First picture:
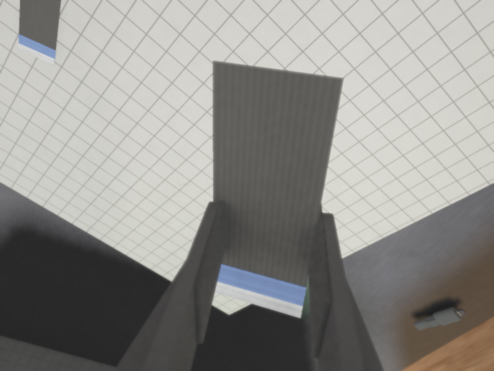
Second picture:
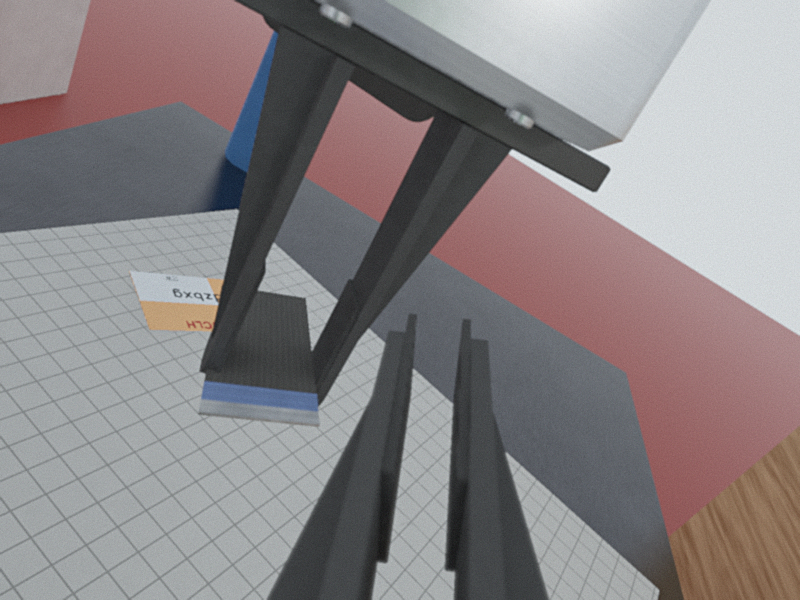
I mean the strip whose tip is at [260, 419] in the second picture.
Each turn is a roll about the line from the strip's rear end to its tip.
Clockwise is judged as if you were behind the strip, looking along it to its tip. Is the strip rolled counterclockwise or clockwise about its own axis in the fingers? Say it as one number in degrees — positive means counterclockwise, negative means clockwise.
-12.6
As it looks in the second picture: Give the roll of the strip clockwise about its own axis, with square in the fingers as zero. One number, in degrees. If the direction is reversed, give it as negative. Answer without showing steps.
-12.6
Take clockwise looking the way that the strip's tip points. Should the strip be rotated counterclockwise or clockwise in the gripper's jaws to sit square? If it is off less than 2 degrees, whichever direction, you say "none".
Counterclockwise
